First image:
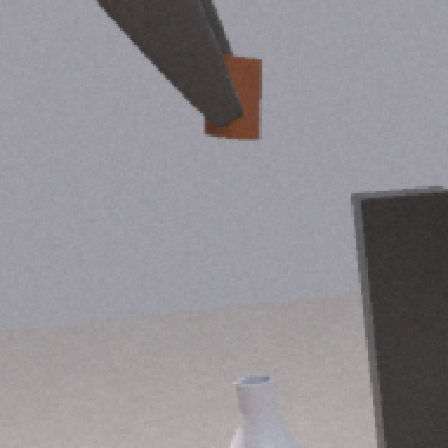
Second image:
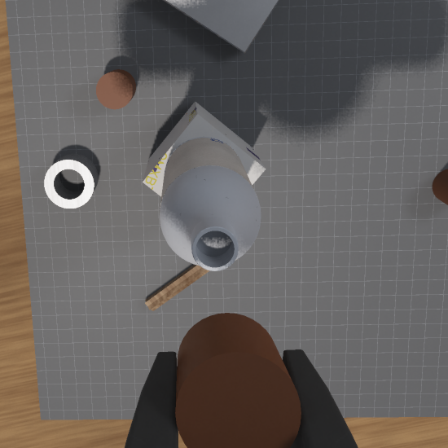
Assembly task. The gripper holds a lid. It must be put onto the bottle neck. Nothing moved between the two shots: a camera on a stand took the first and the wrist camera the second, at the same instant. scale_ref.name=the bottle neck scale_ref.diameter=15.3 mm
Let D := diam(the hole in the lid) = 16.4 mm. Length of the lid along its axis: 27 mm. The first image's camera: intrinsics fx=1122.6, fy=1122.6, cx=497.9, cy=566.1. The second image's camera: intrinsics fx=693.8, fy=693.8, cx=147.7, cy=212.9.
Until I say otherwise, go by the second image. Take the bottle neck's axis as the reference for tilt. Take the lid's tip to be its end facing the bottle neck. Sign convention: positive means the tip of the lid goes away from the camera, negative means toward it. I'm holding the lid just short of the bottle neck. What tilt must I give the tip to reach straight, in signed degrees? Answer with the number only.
-9
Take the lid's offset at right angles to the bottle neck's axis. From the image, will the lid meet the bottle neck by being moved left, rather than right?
No
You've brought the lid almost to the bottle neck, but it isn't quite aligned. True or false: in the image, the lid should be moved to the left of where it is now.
False
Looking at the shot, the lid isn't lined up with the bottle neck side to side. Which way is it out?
Left
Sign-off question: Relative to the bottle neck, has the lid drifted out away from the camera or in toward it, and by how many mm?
In toward the camera, 5.3 mm
